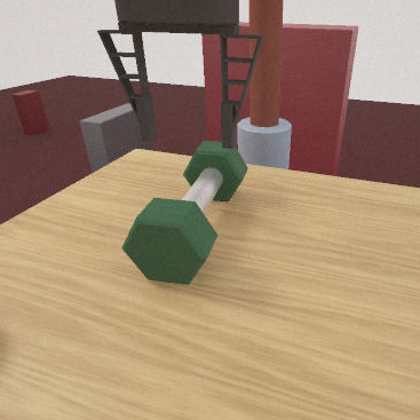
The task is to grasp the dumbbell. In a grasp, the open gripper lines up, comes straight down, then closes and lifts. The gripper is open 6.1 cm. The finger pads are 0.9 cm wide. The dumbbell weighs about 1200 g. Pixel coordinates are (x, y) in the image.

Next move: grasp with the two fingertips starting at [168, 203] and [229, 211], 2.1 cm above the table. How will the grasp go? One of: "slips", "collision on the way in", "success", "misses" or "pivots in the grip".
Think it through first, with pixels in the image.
Way in: clear.
The fingers overlap it by 1.9 cm from their tips.
Width at the pads: 2.3 cm
Once gripped, the pads press on it head-on.
Weight: about 1200 g
Center of mass: [197, 200], 0.1 cm horizontally from the middle of where it's gripped
The pads can hold that.
Answer: success
